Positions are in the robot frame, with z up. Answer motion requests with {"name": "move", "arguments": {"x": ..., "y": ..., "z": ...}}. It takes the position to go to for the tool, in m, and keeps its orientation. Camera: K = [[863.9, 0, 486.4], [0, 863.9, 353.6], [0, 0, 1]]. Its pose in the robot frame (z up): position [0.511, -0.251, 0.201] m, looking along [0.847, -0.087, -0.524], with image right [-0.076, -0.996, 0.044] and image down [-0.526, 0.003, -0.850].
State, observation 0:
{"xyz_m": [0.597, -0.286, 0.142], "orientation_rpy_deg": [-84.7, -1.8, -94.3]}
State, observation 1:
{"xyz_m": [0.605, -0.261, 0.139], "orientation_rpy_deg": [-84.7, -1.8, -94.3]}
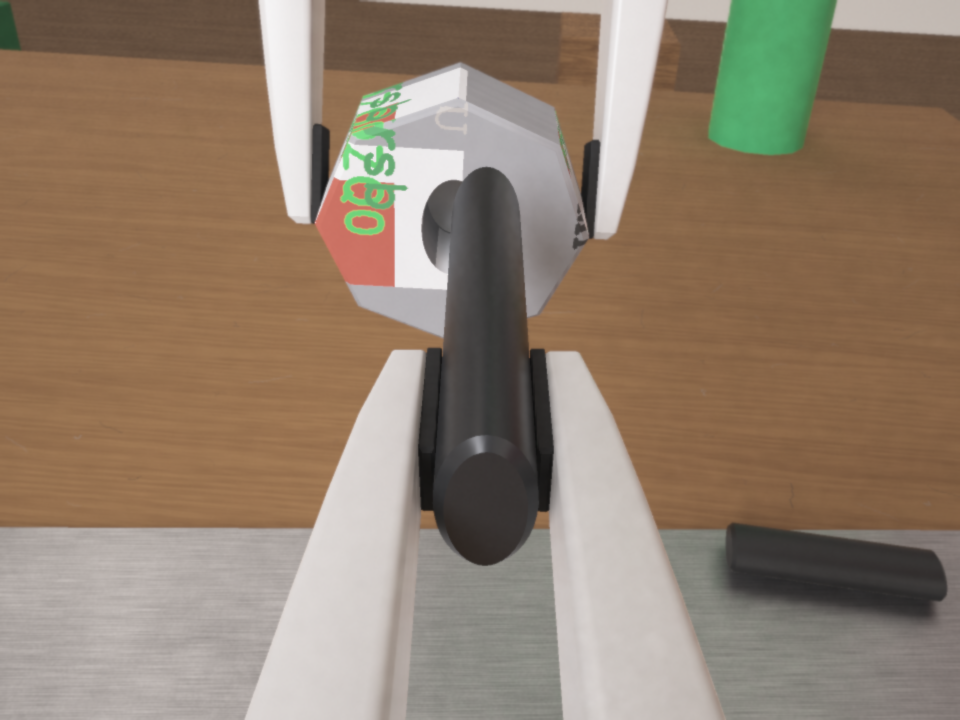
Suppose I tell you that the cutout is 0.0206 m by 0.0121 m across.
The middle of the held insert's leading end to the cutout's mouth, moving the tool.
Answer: {"name": "move", "arguments": {"x": 0.625, "y": -0.257, "z": 0.129}}
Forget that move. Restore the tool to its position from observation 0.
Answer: {"name": "move", "arguments": {"x": 0.597, "y": -0.286, "z": 0.142}}
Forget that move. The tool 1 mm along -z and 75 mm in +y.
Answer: {"name": "move", "arguments": {"x": 0.605, "y": -0.186, "z": 0.138}}
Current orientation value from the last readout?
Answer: [-84.7, -1.8, -94.3]
